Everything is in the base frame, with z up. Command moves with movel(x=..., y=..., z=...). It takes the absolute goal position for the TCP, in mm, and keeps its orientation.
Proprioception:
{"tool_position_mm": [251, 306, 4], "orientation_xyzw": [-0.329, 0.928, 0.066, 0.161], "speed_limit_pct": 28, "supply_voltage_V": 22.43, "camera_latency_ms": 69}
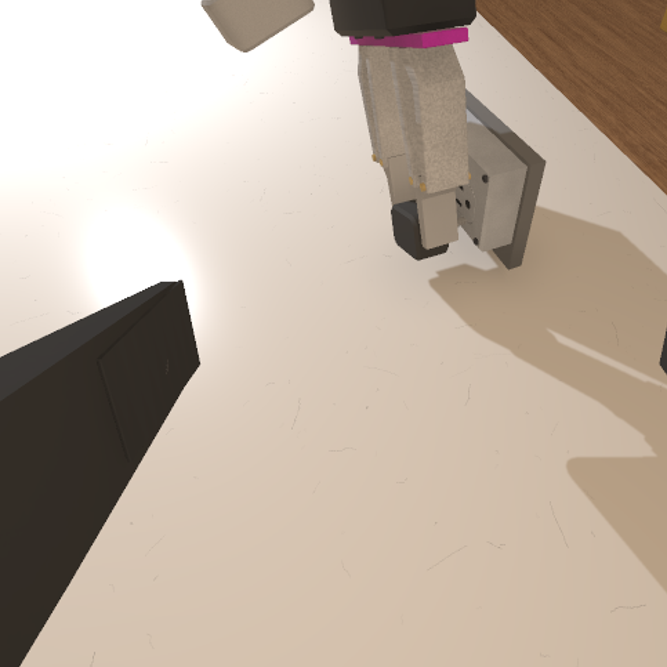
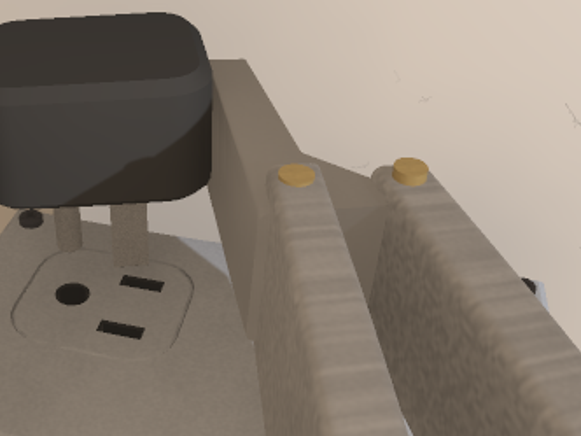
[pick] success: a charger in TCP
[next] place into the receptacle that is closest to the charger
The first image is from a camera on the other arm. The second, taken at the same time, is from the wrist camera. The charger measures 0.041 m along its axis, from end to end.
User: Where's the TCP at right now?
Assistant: [251, 306, 4]
